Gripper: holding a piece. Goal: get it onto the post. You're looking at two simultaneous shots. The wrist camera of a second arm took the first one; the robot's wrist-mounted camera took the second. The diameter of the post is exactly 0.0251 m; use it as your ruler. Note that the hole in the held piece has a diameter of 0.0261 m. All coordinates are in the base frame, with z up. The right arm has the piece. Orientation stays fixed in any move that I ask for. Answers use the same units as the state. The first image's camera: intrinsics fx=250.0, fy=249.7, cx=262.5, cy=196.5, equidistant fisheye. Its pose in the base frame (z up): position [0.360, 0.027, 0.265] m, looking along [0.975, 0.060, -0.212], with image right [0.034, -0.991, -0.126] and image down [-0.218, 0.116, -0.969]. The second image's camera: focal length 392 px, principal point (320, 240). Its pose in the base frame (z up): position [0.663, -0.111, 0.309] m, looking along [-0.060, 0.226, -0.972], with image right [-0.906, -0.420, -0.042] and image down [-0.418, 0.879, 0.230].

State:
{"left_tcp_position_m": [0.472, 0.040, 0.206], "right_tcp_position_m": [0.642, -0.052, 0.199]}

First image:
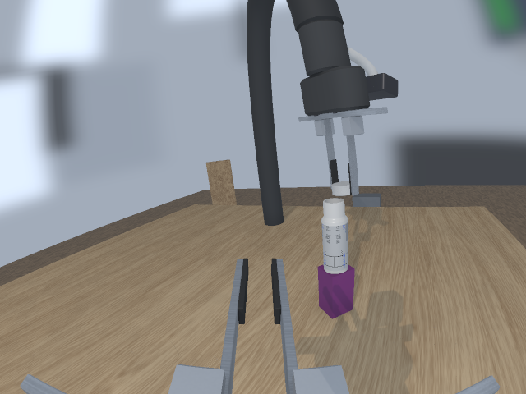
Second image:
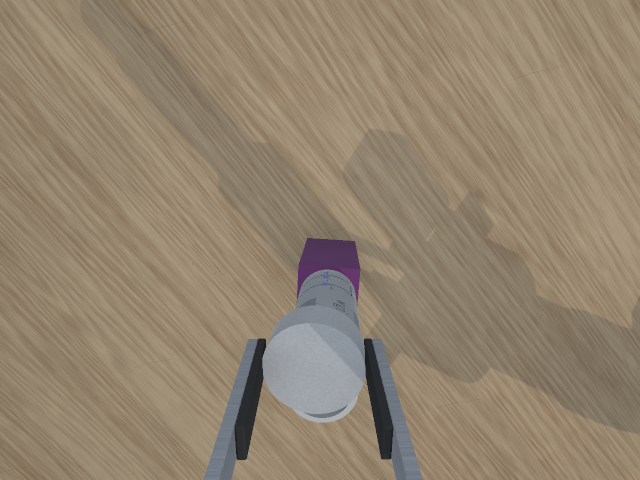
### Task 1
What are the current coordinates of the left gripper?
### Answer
[0.472, 0.040, 0.206]
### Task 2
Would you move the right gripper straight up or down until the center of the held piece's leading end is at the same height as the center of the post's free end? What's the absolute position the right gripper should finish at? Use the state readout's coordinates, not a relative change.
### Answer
[0.642, -0.052, 0.194]
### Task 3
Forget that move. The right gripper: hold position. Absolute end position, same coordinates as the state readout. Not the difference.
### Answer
[0.642, -0.052, 0.199]
